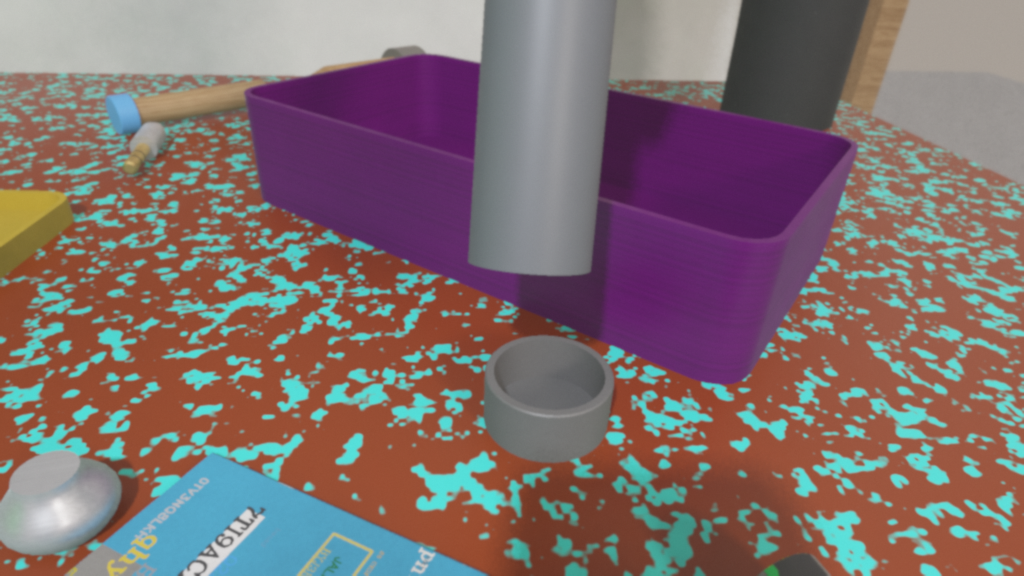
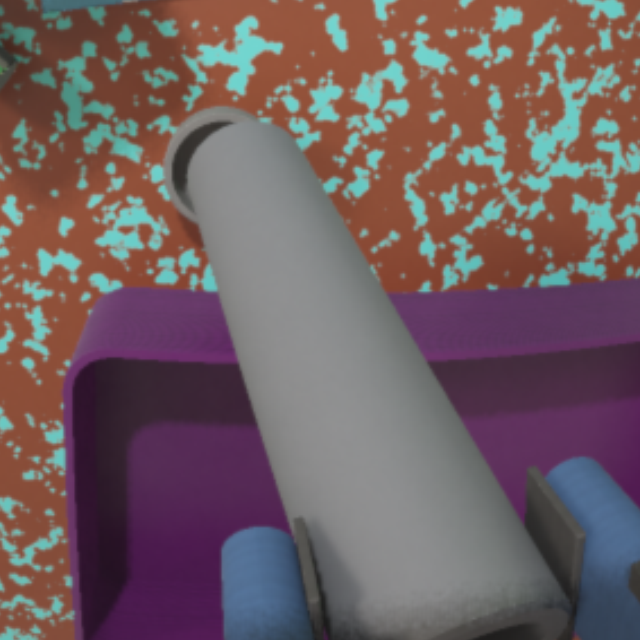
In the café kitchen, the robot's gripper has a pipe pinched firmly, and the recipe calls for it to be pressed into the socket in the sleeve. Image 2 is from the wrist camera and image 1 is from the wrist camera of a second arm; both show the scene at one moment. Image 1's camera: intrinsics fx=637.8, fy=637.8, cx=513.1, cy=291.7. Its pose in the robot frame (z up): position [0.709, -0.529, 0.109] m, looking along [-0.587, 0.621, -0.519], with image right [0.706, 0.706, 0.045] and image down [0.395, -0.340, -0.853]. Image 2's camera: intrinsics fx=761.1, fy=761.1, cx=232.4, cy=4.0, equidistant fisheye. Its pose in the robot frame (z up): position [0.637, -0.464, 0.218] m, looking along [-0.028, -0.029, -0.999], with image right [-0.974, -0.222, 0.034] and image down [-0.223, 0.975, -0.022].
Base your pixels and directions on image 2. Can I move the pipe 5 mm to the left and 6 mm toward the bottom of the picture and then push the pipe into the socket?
No. Tilt the pipe's back end 9° to the left and 19° toward the top of the picture, pivoting on its tip. Then make that move, and guide it straight in.
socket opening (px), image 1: [549, 372]
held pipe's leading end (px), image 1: [529, 265]
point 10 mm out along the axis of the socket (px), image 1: [552, 342]
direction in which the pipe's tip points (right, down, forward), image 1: [-0.07, 0.98, 0.18]
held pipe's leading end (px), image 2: [246, 174]
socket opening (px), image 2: [223, 172]
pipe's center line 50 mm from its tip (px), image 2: [302, 303]
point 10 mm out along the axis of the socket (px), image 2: [224, 179]
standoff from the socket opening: 34 mm
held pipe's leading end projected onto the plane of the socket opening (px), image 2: [240, 150]
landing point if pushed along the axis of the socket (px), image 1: [521, 377]
